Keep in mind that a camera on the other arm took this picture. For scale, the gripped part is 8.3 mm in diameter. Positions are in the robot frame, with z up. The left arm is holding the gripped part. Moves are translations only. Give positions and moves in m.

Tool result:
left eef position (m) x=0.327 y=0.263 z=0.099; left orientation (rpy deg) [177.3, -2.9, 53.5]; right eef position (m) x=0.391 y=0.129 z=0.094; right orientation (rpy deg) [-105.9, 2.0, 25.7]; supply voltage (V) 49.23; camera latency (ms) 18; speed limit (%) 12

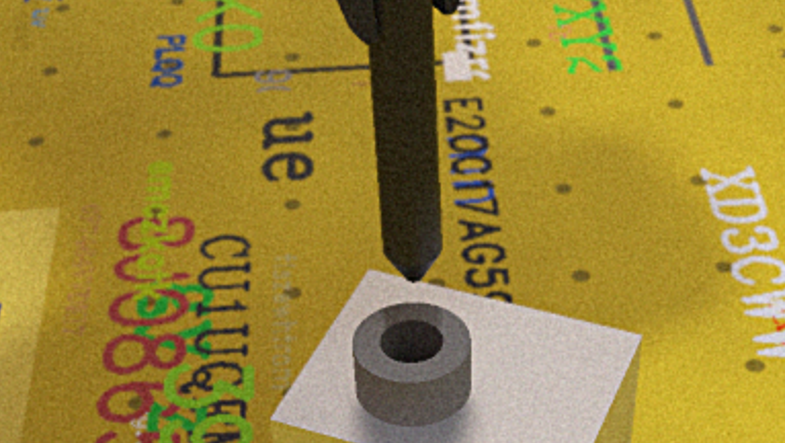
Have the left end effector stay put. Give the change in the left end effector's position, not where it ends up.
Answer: x=0.000 y=0.000 z=0.000
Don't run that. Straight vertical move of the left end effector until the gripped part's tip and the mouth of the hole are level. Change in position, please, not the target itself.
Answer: x=0.000 y=0.000 z=-0.012
